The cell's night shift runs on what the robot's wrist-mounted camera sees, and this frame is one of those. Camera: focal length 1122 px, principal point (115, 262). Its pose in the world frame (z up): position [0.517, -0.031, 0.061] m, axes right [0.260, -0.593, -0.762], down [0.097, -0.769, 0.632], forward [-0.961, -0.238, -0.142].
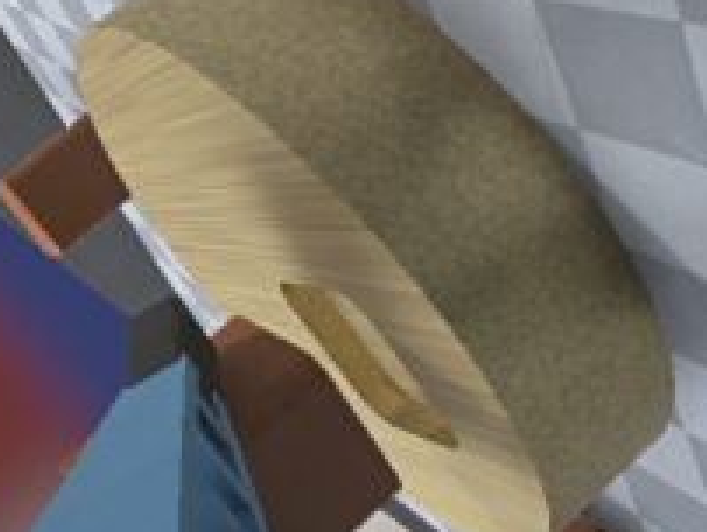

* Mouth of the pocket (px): (364, 362)
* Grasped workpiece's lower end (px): (317, 396)
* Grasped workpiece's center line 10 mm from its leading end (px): (259, 448)
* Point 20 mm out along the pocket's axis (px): (255, 458)
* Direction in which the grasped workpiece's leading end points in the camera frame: [0.76, -0.63, 0.14]
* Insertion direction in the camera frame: [0.76, -0.63, 0.14]
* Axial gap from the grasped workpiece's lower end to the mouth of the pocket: 10 mm
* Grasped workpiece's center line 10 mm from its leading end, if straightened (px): (259, 448)
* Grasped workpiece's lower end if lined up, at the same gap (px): (310, 409)
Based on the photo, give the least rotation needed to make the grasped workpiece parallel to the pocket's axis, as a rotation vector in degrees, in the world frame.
[0, 0, 0]
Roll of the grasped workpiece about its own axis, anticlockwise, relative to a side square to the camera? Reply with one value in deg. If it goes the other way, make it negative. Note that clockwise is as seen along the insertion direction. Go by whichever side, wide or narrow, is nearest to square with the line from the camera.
-33
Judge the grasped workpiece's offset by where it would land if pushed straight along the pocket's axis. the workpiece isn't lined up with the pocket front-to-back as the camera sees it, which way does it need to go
back, away from the camera
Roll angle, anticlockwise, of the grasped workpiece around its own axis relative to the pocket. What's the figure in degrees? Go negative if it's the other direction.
-12
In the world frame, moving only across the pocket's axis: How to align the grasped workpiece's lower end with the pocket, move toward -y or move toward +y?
-y
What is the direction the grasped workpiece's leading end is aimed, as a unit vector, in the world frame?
[0.00, 0.00, -1.00]
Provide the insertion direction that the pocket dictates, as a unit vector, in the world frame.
[0.00, 0.00, -1.00]
